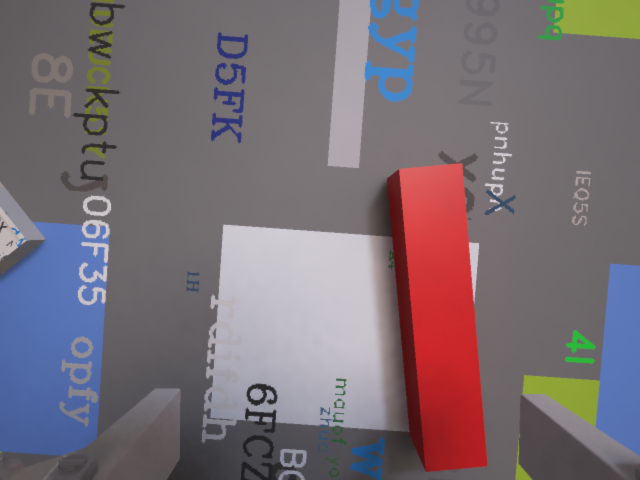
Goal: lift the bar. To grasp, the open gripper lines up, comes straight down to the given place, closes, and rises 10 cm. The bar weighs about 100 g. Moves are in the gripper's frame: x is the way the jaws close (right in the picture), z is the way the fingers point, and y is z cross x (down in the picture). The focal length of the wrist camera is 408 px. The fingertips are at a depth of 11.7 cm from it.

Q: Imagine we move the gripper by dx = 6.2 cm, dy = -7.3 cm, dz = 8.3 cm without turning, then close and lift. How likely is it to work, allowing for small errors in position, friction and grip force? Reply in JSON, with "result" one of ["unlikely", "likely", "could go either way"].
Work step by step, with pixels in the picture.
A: Open fingertips: (368, 195) and (568, 199)
Their height above the table: 0.9 cm
Way in: clear.
The fingers overlap it by 2.2 cm from their tips.
Width at the pads: 2.8 cm
Once gripped, the pads press on it head-on.
Weight: about 100 g
Center of mass: (433, 311), 5.5 cm horizontally from the middle of where it's gripped
The pads can hold that.
Answer: {"result": "likely"}

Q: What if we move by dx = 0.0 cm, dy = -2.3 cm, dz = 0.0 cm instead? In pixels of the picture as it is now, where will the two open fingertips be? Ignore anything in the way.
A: (180, 343) and (521, 348)

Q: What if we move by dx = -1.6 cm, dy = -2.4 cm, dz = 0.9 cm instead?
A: (139, 331) and (457, 336)
